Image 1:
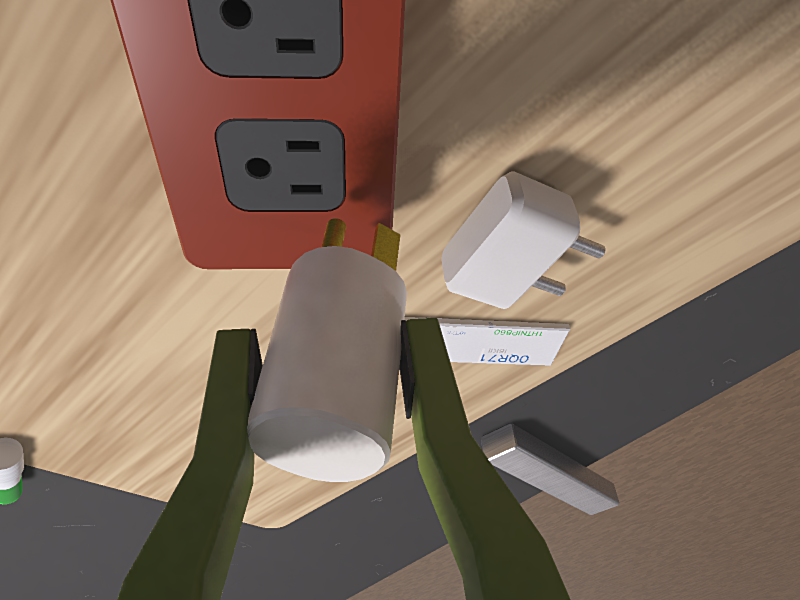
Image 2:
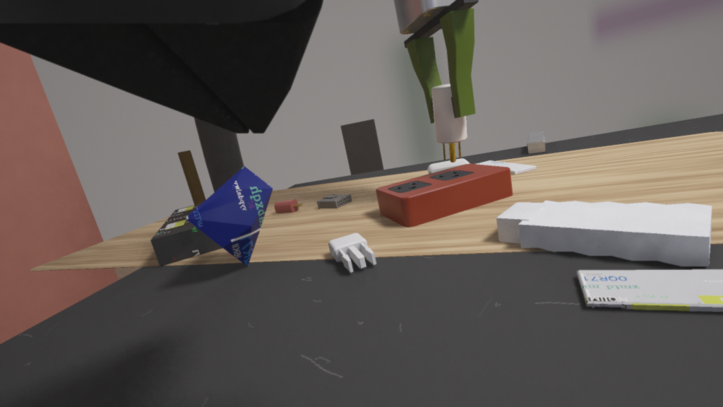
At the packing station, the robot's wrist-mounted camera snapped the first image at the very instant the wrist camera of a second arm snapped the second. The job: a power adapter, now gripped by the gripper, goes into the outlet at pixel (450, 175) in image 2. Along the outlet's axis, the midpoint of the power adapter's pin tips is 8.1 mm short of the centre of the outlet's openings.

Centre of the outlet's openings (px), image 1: [283, 168]
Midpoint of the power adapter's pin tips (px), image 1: [357, 235]
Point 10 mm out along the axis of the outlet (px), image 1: [280, 195]
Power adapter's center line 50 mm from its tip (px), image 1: [325, 406]
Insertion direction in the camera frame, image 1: [-0.06, -0.75, 0.66]
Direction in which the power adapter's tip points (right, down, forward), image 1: [0.08, -0.74, 0.66]
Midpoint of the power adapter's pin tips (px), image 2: [452, 159]
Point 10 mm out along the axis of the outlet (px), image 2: [449, 162]
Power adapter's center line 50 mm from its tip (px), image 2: [448, 98]
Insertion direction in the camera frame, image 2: [0.20, 0.95, 0.23]
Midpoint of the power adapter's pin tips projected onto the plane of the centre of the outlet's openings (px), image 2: [454, 169]
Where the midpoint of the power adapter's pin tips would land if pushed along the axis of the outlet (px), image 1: [357, 213]
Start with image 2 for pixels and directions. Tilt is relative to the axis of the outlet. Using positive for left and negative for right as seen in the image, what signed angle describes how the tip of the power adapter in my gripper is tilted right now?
4°
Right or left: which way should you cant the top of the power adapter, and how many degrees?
Left, 4 degrees
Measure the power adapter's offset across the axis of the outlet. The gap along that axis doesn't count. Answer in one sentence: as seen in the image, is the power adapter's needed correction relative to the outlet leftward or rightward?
Its needed correction is leftward.
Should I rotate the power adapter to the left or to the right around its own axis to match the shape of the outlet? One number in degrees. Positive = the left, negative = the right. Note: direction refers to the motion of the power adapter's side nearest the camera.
-30
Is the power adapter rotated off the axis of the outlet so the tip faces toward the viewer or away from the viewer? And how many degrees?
Away, 7 degrees
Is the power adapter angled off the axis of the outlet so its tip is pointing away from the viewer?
Yes
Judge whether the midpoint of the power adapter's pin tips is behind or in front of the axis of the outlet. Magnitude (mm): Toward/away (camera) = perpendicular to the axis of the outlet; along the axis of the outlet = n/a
Behind, 22.3 mm
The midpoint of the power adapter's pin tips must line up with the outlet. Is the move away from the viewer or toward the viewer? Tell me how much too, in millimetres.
Toward, 22.3 mm
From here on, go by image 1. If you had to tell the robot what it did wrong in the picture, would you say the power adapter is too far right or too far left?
I'd say it's too far right.
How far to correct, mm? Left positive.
18.5 mm
